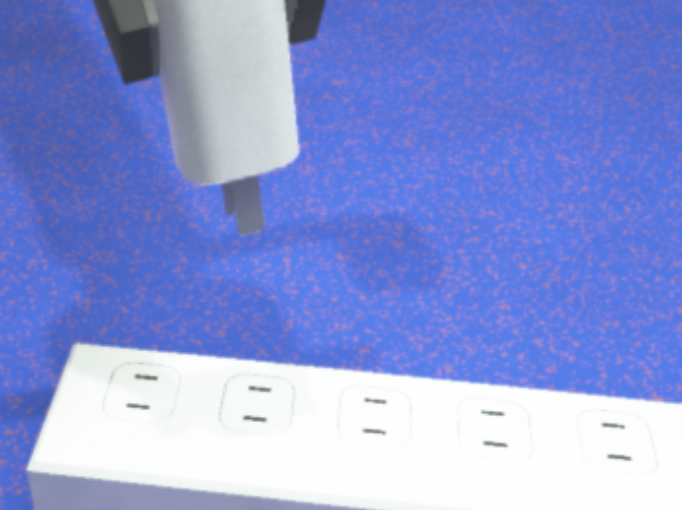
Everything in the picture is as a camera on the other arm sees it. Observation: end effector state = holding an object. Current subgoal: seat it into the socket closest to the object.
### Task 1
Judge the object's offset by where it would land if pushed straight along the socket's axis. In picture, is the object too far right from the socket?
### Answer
No
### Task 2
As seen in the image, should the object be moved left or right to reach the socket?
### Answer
Right
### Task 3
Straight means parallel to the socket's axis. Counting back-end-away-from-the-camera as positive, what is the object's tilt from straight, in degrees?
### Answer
7.0 degrees
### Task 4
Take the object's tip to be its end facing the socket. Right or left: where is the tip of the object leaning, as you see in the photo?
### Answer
right
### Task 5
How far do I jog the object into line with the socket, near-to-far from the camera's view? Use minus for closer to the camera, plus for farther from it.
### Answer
-1.8 mm
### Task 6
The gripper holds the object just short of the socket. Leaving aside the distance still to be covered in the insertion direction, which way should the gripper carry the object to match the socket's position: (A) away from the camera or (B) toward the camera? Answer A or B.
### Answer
B
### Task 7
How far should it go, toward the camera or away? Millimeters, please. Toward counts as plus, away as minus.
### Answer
+1.8 mm
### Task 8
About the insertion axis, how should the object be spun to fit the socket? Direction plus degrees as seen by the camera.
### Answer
CW 21.4°
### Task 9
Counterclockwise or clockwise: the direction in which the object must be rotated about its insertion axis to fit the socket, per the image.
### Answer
clockwise
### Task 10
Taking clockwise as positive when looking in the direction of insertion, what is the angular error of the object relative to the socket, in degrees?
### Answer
-21.4°
